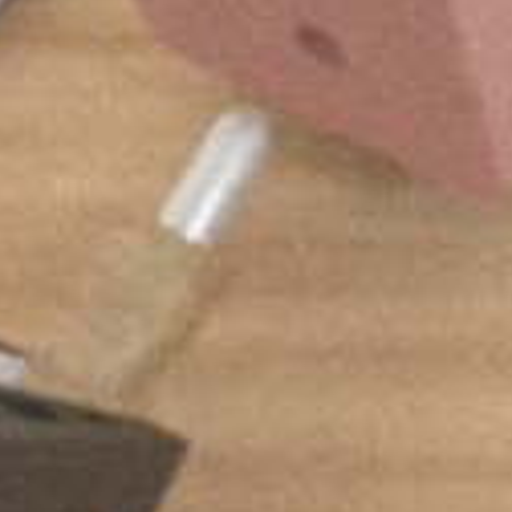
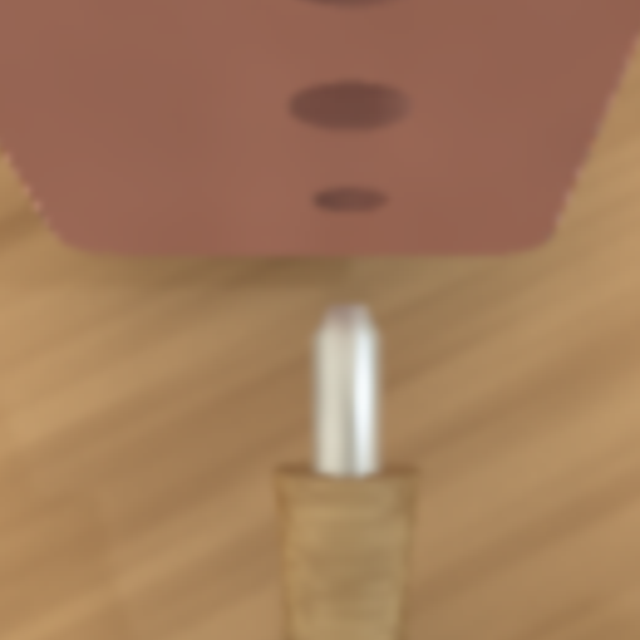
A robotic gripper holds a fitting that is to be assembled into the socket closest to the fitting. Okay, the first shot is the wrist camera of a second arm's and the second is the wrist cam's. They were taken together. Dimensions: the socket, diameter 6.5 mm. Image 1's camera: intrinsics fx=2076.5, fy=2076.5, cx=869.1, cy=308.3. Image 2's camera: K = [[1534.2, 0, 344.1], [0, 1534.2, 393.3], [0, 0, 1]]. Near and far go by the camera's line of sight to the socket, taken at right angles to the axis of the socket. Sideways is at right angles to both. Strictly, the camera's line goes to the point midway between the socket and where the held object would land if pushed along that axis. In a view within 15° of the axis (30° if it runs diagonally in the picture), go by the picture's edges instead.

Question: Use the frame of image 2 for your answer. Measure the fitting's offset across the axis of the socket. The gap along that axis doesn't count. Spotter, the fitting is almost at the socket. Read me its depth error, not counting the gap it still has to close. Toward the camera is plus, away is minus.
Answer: +1.4 mm
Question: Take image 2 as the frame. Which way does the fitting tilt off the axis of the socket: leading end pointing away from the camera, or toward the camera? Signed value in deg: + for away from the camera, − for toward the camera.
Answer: -17
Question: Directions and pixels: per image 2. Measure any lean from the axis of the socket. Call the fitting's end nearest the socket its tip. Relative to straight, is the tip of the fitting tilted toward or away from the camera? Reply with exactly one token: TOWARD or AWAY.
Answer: TOWARD
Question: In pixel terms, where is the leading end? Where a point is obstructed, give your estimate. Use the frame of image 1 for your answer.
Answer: (258, 110)
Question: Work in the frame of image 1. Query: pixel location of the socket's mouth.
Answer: (323, 48)
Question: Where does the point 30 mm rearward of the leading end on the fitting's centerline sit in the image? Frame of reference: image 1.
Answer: (90, 394)
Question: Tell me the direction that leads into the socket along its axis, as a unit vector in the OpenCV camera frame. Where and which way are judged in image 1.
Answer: [0.48, -0.76, 0.43]
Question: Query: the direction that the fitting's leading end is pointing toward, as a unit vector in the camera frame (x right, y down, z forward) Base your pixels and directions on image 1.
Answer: [0.46, -0.87, 0.16]
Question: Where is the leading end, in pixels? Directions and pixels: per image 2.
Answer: (347, 305)
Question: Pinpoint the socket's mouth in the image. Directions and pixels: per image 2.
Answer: (349, 200)
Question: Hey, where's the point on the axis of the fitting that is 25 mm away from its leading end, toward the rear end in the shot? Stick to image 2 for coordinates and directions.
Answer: (345, 606)
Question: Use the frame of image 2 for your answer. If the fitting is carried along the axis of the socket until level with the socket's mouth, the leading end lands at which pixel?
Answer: (347, 194)
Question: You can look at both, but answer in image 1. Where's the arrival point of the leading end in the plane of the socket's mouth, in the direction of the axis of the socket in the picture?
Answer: (318, 39)
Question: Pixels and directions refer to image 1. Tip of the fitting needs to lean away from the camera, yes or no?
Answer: Yes
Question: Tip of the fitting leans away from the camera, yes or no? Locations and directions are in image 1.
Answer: No
